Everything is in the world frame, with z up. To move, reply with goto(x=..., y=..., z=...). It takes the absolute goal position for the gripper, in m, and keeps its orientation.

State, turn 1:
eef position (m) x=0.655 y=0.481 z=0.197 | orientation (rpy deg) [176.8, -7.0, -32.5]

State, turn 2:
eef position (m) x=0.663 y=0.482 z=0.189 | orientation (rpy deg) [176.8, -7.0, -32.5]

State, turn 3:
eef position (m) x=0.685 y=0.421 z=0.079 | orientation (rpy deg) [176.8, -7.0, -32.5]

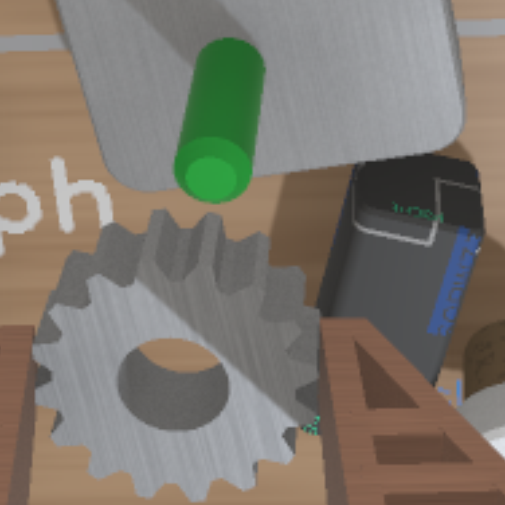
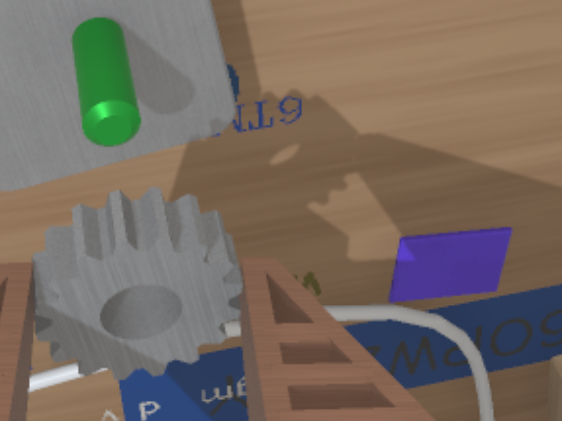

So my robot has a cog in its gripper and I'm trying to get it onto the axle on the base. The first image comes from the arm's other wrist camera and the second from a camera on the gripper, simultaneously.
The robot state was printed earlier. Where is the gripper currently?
x=0.685 y=0.421 z=0.079
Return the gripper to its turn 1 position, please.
goto(x=0.655, y=0.481, z=0.197)
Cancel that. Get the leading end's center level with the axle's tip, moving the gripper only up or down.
goto(x=0.685, y=0.421, z=0.051)
